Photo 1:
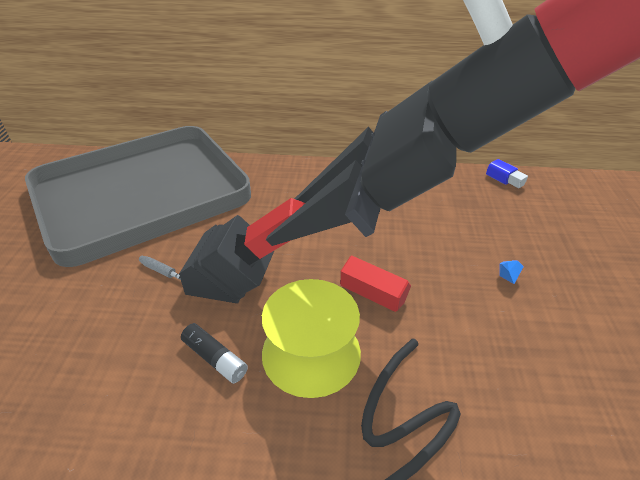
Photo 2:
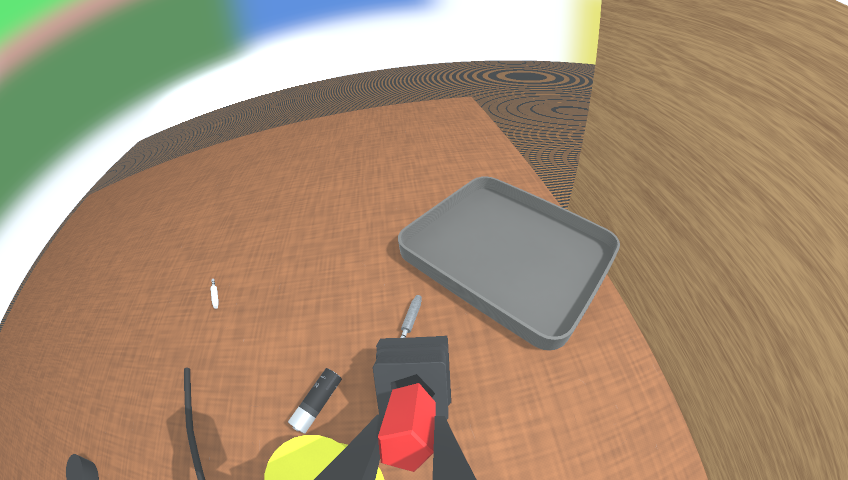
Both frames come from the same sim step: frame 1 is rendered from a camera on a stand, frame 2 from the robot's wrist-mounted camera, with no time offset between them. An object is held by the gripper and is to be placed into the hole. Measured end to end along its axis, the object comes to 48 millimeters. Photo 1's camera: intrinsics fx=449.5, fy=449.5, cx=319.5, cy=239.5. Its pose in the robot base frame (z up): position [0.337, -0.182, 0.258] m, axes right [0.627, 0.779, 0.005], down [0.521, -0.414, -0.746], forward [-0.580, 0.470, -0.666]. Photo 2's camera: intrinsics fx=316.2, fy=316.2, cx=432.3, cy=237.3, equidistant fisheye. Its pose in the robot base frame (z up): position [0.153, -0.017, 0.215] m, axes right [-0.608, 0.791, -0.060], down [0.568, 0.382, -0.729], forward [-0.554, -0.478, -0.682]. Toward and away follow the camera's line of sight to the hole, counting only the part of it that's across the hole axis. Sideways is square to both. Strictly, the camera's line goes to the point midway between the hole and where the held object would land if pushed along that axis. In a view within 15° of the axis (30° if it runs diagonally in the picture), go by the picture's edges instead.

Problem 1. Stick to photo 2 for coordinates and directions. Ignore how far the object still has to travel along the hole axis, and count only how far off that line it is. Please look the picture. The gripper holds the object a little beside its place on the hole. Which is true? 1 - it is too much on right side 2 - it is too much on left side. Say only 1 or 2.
1
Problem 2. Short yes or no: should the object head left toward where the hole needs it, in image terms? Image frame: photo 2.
Yes
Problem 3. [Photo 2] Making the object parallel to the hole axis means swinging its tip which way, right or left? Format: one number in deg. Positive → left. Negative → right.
0
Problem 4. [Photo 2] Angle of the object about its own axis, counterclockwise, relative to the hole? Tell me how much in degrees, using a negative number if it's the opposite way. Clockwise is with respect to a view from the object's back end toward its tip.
-3
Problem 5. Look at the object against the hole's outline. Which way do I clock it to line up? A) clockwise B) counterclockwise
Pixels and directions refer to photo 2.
B
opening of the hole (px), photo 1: (248, 249)
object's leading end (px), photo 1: (256, 243)
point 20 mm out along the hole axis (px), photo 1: (266, 238)
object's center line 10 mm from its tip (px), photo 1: (265, 237)
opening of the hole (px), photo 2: (411, 394)
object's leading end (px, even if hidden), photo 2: (412, 401)
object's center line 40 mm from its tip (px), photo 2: (405, 442)
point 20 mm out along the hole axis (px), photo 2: (408, 411)
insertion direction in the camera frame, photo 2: [0.02, 0.00, 1.00]
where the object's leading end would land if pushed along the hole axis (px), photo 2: (413, 393)
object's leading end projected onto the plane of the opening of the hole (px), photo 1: (248, 248)
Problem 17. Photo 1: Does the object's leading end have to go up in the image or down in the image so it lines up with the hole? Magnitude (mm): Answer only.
down, 0.8 mm
